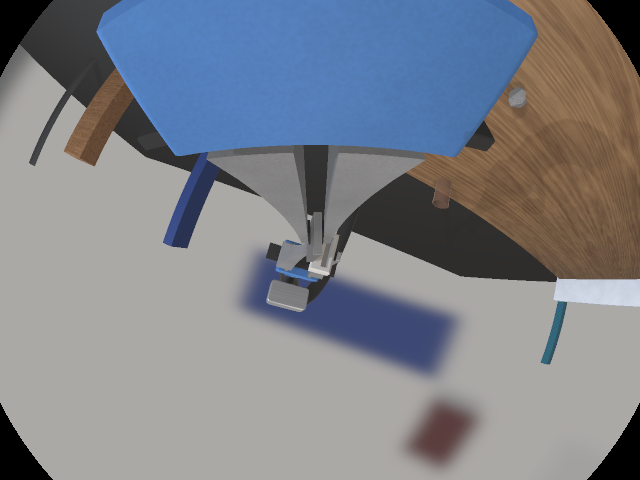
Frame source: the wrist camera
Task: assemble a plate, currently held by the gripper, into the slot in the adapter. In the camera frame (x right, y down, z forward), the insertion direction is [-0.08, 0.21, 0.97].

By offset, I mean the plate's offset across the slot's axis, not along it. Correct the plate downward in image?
Yes

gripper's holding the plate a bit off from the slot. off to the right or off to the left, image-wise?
to the left

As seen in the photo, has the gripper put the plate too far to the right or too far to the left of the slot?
It has put it too far to the left.

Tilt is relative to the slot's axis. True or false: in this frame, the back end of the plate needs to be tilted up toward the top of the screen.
True

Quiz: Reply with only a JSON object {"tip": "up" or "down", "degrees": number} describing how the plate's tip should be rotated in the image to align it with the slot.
{"tip": "down", "degrees": 2}

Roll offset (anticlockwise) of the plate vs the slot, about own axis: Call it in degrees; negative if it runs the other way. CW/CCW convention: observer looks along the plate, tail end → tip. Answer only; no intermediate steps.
15

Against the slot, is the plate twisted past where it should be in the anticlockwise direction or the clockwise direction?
anticlockwise
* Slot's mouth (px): (327, 251)
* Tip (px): (309, 246)
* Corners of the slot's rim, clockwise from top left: (328, 236), (334, 237), (327, 268), (320, 266)
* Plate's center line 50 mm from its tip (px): (316, 235)
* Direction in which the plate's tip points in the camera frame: [-0.14, 0.17, 0.98]

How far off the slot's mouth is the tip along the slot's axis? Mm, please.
Unclear from nearly end-on: probably 0 to 15 mm. A side view would help.
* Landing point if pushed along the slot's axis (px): (309, 247)
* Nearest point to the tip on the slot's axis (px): (328, 251)
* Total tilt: 4°
